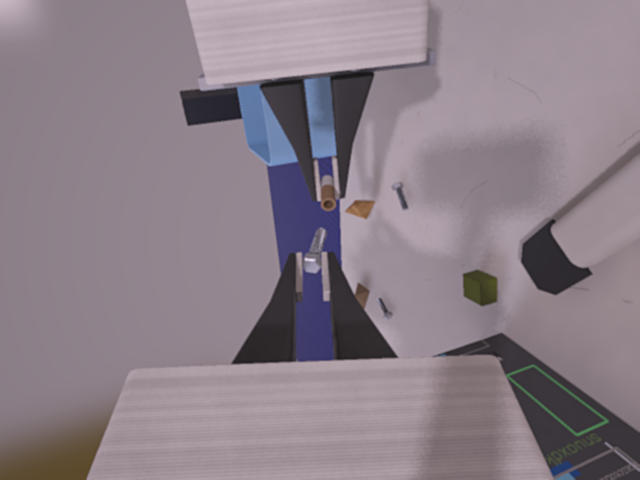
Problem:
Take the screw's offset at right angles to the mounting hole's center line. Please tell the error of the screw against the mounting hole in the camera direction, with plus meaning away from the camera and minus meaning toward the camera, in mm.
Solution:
-4.5 mm

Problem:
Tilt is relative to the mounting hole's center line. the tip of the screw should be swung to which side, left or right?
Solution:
left

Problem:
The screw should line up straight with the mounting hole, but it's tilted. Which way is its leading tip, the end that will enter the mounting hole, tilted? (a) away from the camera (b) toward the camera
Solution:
b

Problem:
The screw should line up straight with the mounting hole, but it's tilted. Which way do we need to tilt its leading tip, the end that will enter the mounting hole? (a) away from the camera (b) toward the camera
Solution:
a

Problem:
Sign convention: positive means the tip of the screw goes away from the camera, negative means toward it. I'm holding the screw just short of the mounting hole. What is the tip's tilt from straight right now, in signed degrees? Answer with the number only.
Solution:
-3

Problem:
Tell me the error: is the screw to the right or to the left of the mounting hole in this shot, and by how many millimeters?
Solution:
To the left, 3.8 millimeters

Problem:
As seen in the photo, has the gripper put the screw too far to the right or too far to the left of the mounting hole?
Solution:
It has put it too far to the left.

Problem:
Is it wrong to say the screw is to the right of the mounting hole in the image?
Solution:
Yes
